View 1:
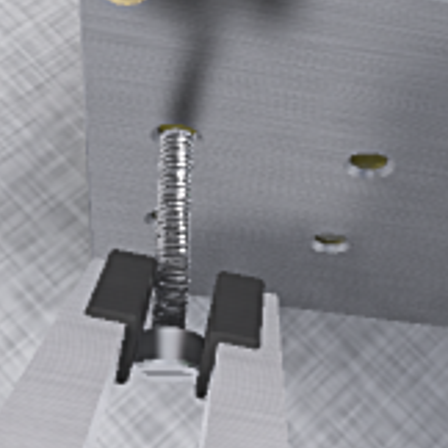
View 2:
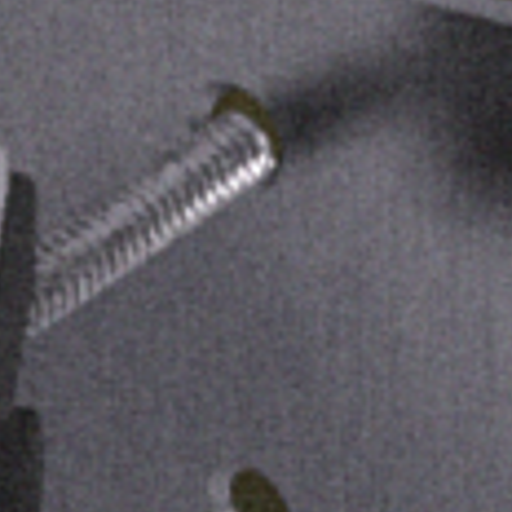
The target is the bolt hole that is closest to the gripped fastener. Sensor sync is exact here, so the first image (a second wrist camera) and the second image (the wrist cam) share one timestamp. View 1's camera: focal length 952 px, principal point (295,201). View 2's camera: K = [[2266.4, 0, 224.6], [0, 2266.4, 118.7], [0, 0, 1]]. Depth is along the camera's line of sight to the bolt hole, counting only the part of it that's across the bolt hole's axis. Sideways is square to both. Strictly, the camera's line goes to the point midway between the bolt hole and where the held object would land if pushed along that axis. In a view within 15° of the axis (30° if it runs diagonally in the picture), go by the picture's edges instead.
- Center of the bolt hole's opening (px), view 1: (176,138)
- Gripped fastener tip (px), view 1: (177,136)
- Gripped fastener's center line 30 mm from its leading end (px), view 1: (168,332)
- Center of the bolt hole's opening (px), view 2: (234,138)
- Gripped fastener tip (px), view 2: (245,145)
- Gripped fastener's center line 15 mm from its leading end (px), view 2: (80,254)
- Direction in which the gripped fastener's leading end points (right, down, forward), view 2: [0.66, -0.43, 0.62]
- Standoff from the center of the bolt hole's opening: 0.4 mm
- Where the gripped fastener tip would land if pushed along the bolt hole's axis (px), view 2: (248,143)
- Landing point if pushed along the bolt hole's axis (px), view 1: (177,134)
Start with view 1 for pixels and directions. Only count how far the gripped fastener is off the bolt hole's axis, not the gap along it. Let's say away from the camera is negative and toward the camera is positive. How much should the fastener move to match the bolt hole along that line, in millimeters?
-1.2 mm
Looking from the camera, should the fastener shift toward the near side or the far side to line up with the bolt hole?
Far side
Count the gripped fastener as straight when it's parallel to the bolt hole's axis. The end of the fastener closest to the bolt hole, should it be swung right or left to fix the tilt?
It should be swung right.
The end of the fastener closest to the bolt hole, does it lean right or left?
It leans left.
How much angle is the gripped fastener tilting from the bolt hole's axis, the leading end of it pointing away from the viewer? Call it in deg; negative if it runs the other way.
-1
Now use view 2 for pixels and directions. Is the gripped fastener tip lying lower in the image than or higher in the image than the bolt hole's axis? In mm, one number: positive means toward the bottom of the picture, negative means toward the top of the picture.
0.7
